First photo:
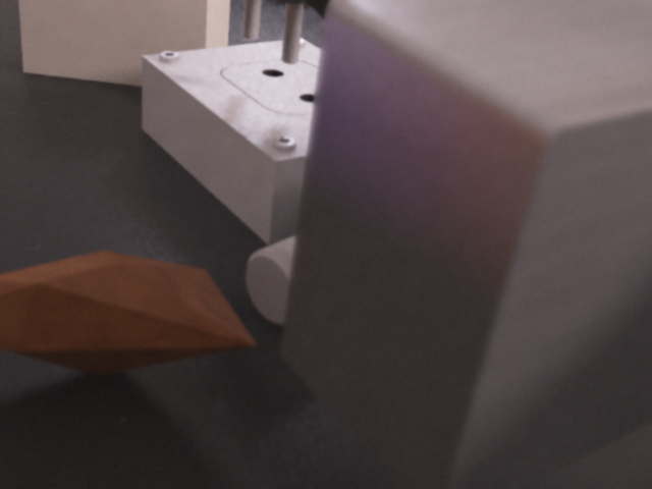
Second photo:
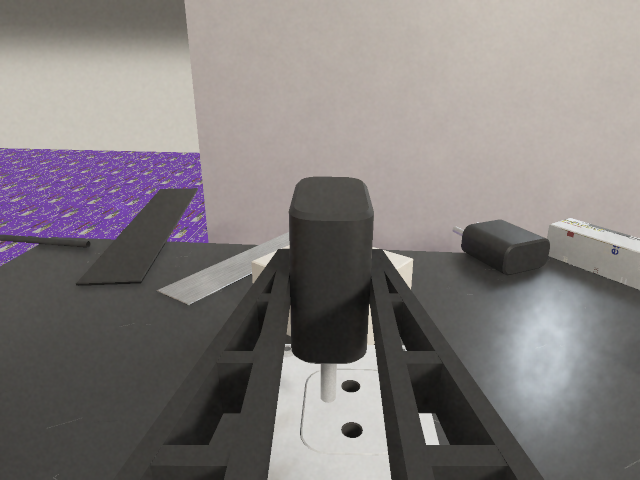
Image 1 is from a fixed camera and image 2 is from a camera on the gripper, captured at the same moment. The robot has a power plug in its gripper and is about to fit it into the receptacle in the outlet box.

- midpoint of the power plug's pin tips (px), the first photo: (269, 50)
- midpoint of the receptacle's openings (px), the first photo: (291, 85)
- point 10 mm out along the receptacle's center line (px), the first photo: (294, 49)
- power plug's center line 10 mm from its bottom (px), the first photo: (272, 11)
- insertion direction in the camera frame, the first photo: [-0.10, 0.86, 0.50]
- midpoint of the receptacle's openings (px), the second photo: (351, 406)
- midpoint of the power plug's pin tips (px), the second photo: (328, 377)
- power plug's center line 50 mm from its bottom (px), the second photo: (331, 218)
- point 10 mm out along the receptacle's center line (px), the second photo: (352, 379)
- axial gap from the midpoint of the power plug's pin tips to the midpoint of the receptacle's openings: 10 mm
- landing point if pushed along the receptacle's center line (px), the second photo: (328, 404)
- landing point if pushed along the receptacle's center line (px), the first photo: (266, 87)

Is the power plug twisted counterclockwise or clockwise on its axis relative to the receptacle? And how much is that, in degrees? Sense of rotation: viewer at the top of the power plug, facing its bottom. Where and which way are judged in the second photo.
counterclockwise, 1.2 degrees

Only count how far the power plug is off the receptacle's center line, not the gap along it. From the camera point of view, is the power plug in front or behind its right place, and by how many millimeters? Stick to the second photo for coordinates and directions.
Behind, 1 mm

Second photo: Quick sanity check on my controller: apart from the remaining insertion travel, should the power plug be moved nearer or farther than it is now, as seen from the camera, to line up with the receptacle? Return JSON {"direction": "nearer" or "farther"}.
{"direction": "nearer"}

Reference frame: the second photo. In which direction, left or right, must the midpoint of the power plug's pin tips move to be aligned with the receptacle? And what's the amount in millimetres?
right, 7 mm

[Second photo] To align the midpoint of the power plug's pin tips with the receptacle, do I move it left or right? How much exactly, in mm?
right, 7 mm
